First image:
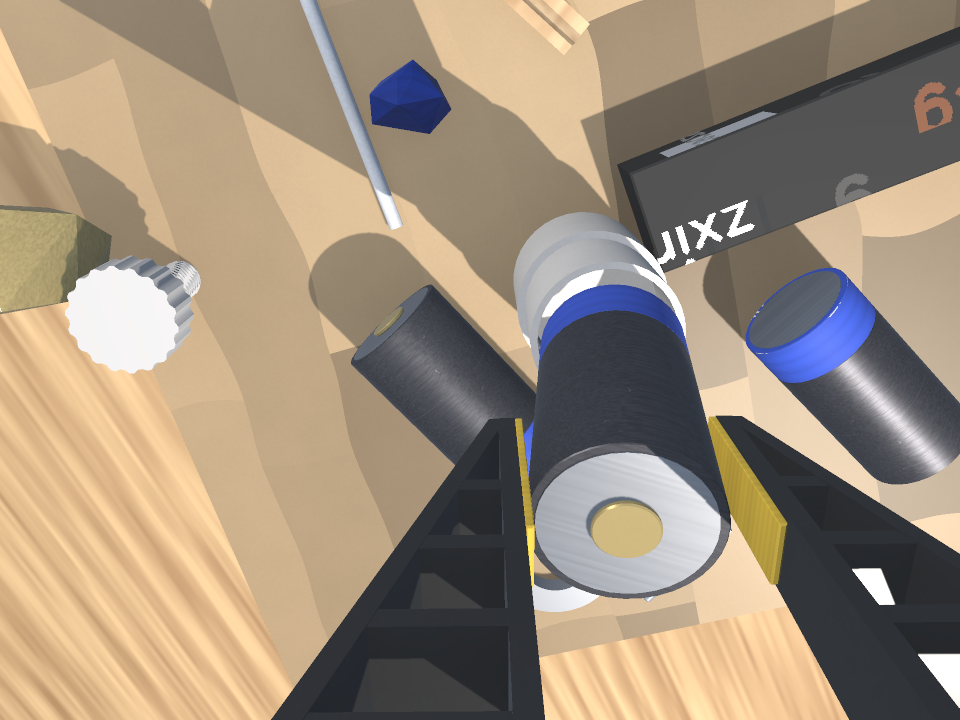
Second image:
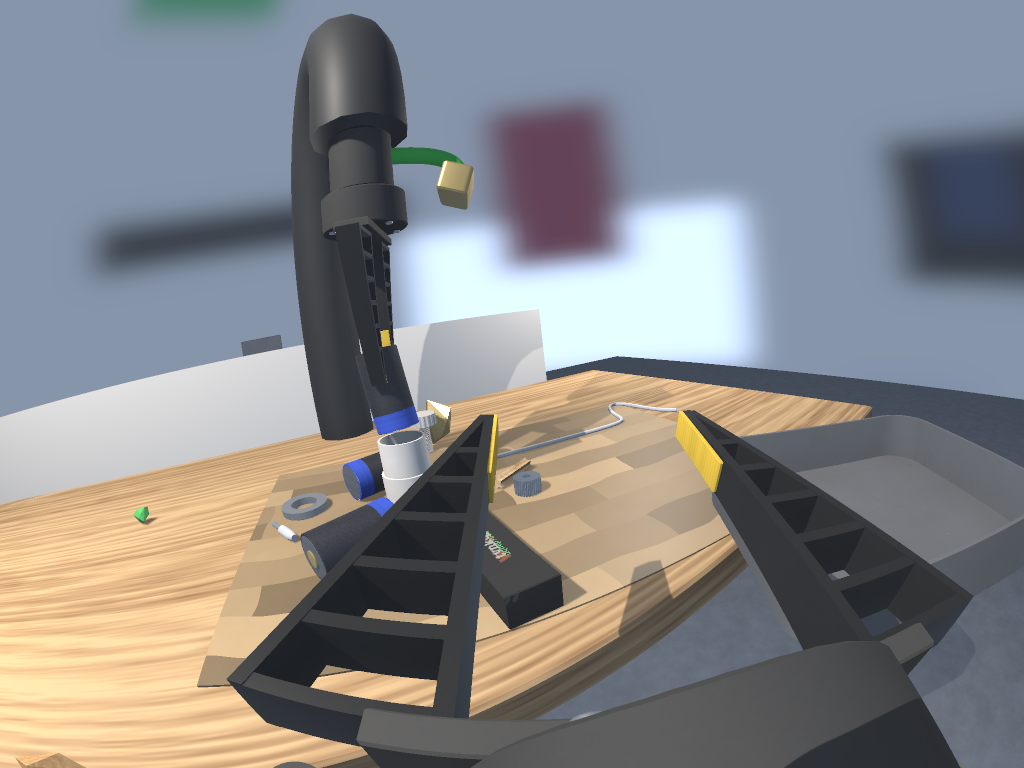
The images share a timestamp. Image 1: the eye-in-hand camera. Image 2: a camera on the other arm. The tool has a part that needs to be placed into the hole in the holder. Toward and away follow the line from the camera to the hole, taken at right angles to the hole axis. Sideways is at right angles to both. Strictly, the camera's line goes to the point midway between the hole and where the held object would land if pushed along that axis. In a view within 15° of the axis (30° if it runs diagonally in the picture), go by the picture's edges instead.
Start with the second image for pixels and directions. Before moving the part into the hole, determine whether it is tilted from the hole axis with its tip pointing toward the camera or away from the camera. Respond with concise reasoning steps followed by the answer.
If it were straight, the part would be seen about 76° from end-on
It's seen about 84° from end-on
Its rear end leans 84 - 76 = 8° away from the camera, so its tip points toward the camera
Answer: toward
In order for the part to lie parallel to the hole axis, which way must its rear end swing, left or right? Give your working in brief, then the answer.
Tip at [398, 428]
30 mm back along its center line: [387, 390]
If it were straight, that would be at [391, 389]
The difference has a component of 4.9 px left
At about 1.32 px/mm, that's 4.9 / 1.32 = 3.7 mm
Its rear end leans asin(3.7 / 30) = 7° that way, so its tip points right
Answer: right
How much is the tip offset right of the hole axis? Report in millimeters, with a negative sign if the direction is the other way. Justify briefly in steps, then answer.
Tip at [398, 428], hole at [400, 437]
Gap along the axis ≈ 7.4 mm
Pushed straight in, it lands at [400, 437]
Its miss has a component of 0.4 px left
Scale that way ≈ 1.3 px/mm
Offset = 0.4 / 1.3 = 0.3 mm
Answer: -0.3
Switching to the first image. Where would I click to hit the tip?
[611, 349]
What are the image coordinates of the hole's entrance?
[607, 337]
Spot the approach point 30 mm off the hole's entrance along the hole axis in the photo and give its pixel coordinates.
[630, 385]
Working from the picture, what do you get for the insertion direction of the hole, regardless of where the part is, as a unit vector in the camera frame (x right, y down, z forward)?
[0.01, -0.35, 0.94]
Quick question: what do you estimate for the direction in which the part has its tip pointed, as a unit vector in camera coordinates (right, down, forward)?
[0.12, -0.49, 0.87]
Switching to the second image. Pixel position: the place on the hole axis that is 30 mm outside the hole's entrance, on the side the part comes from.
[394, 399]
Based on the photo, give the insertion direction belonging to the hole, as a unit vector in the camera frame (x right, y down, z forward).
[0.12, 0.98, 0.18]
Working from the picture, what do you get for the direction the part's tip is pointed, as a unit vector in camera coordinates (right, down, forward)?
[0.27, 0.96, 0.09]
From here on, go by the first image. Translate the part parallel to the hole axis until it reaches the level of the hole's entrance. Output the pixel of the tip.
[607, 338]
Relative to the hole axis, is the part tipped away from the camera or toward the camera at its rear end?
away
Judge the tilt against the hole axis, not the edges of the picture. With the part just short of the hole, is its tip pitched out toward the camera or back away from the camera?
Out toward the camera
